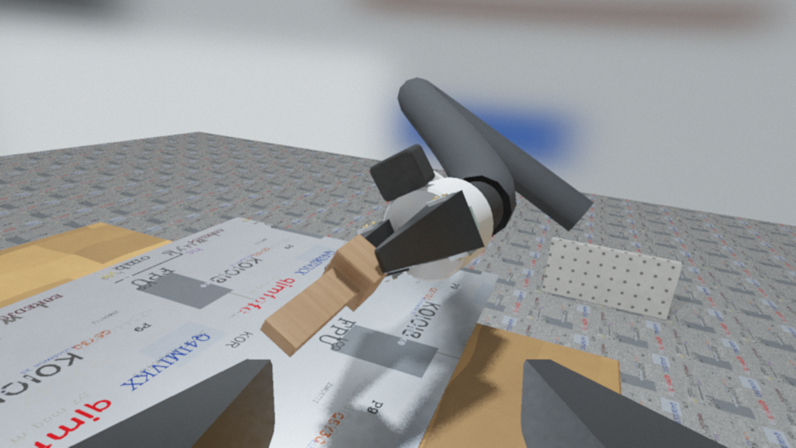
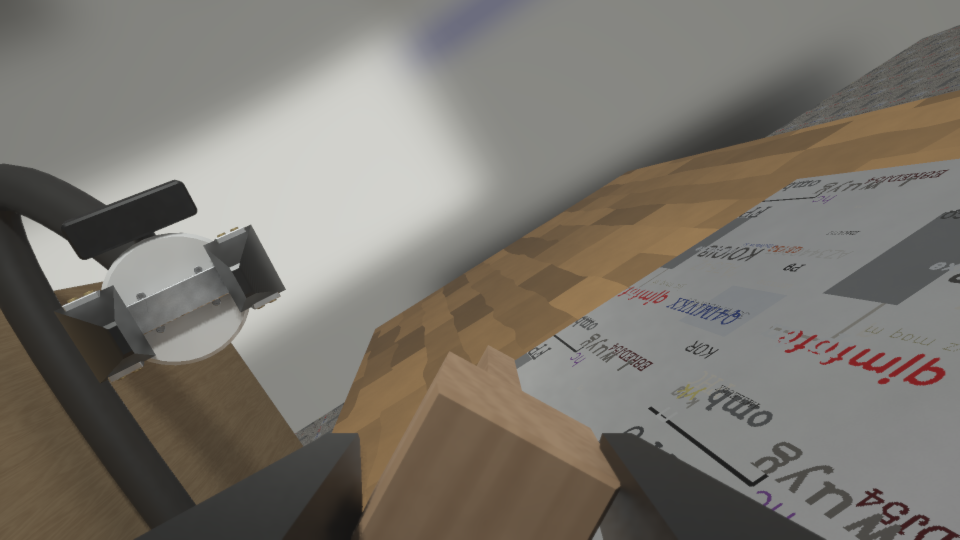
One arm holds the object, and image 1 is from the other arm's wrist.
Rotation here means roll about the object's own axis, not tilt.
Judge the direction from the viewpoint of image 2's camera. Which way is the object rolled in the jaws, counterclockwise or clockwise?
Clockwise
